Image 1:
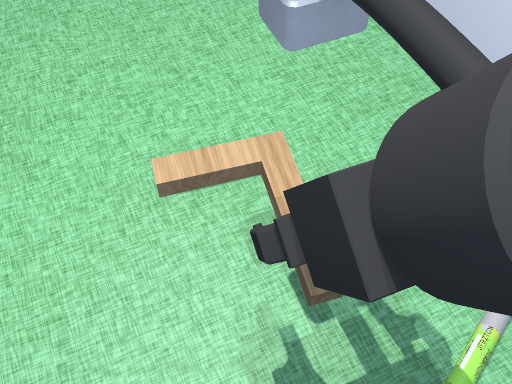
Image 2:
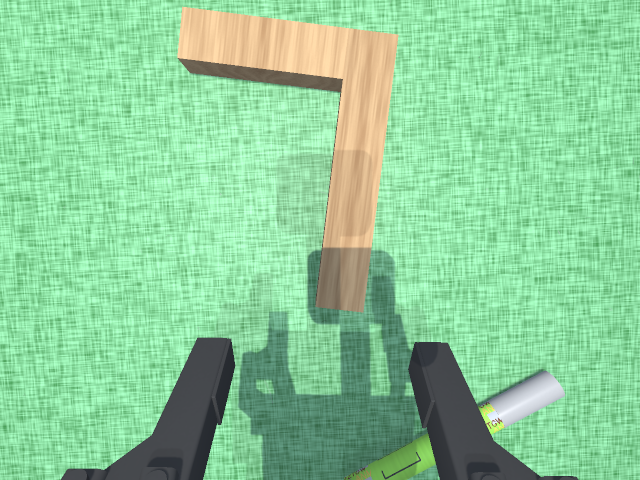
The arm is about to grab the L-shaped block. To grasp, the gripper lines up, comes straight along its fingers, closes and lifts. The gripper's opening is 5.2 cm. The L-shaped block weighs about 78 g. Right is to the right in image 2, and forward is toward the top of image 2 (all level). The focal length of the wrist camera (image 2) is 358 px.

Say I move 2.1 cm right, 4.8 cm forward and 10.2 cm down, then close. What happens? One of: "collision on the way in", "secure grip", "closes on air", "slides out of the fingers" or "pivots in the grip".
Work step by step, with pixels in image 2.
Open fingertips: (309, 205) and (400, 207)
Their height above the table: 1.3 cm
Way in: clear.
The fingers overlap it by 1.1 cm from their tips.
Width at the pads: 2.7 cm
Once gripped, the pads press on it head-on.
Weight: about 78 g
Center of mass: (321, 130)
The pads can hold that.
Answer: secure grip
